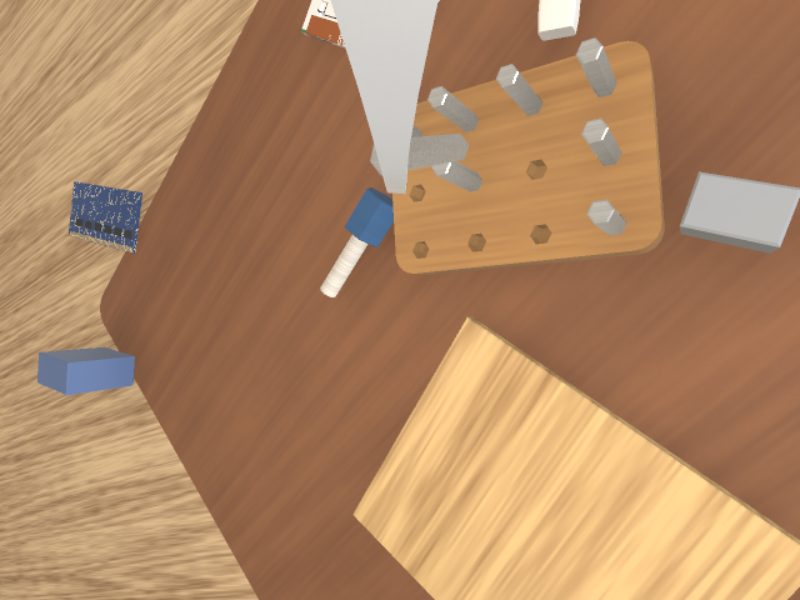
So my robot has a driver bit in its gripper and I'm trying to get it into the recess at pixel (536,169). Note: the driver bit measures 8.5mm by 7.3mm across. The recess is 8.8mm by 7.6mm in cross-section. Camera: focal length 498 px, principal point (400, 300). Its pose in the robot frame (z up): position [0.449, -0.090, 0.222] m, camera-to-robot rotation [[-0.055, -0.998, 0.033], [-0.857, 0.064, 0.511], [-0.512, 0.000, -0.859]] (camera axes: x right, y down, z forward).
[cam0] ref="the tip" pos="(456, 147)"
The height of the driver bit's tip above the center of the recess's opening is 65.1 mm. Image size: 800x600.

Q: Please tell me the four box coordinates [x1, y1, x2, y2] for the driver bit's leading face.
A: [446, 135, 467, 159]
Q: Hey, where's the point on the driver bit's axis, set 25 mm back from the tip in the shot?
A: (417, 153)
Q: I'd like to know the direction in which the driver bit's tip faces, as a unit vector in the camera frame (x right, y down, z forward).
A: [0.49, -0.30, 0.82]
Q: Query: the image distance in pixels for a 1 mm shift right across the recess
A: 2.5
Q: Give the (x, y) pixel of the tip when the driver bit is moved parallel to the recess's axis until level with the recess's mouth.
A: (522, 189)
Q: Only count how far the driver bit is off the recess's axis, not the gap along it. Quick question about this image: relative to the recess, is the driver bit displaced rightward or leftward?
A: It's displaced leftward.
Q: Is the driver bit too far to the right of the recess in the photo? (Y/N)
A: N
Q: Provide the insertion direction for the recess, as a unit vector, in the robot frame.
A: [0.00, 0.00, -1.00]
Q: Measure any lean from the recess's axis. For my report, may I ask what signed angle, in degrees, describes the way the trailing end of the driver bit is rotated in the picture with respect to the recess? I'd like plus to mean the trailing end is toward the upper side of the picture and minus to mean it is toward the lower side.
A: -18°
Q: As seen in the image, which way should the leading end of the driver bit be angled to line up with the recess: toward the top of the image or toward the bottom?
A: bottom
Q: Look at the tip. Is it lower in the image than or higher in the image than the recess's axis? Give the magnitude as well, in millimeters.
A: lower, 7.3 mm
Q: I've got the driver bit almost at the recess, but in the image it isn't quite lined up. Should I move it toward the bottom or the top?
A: top
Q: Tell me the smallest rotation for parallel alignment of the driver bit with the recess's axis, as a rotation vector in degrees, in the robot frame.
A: [1, 18, 0]
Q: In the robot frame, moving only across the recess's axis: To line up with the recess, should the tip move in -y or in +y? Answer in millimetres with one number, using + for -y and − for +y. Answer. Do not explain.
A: 6.2
